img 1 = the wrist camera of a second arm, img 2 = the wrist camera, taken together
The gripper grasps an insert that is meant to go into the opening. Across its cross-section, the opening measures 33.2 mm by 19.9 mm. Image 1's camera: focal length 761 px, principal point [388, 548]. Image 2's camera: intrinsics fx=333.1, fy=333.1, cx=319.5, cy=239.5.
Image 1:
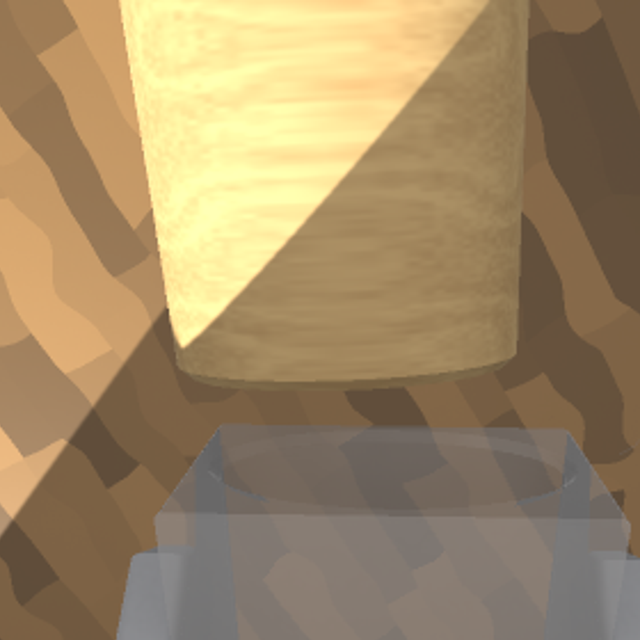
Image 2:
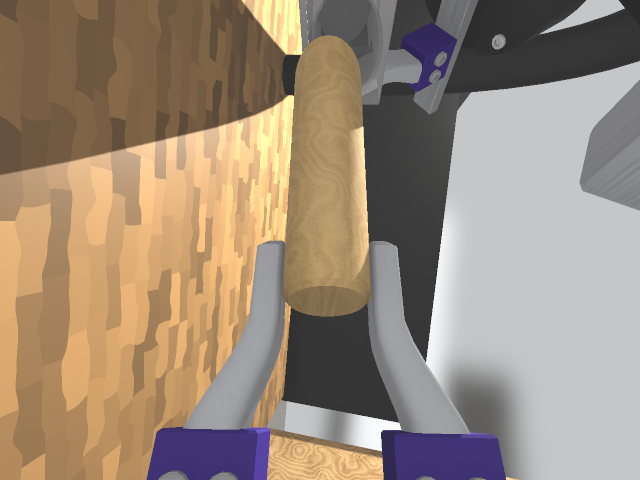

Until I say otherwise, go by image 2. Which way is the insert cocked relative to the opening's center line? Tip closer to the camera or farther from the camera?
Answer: closer

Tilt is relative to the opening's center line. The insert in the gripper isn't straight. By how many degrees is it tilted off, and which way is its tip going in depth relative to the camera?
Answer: 3°, tip toward the camera

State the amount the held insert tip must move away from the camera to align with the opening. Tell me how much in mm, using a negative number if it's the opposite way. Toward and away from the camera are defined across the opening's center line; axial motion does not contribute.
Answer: -4

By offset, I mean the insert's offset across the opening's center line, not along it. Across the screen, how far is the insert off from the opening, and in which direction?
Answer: 5 mm to the left

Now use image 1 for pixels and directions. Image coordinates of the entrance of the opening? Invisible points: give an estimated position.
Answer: [393, 464]

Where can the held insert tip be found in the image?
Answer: [347, 368]

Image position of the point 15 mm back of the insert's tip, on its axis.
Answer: [337, 198]

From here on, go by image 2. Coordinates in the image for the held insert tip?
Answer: [327, 84]

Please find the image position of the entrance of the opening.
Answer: [345, 53]

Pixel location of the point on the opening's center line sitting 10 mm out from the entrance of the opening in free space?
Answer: [345, 76]

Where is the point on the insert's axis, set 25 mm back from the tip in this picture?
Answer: [327, 153]

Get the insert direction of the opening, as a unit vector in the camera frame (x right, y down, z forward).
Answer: [0.02, -0.90, 0.44]

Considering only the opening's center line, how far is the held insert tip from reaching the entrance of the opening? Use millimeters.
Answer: 8 mm

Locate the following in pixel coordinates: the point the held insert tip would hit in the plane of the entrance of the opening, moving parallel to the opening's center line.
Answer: [328, 66]

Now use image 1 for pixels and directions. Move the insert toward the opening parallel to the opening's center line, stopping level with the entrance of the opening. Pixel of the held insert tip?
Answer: [349, 446]

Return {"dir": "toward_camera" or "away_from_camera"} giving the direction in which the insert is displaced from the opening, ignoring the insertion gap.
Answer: {"dir": "away_from_camera"}
